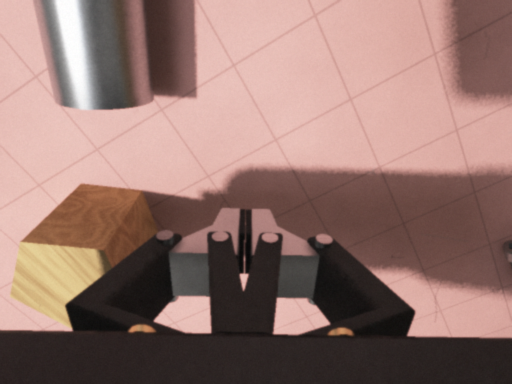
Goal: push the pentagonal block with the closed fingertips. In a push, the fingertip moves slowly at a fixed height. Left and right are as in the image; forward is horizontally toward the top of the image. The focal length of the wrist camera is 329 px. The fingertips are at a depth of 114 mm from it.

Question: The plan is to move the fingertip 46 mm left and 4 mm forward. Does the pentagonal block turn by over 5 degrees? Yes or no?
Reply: Yes

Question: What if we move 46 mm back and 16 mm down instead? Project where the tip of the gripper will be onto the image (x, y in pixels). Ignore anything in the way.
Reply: (247, 292)
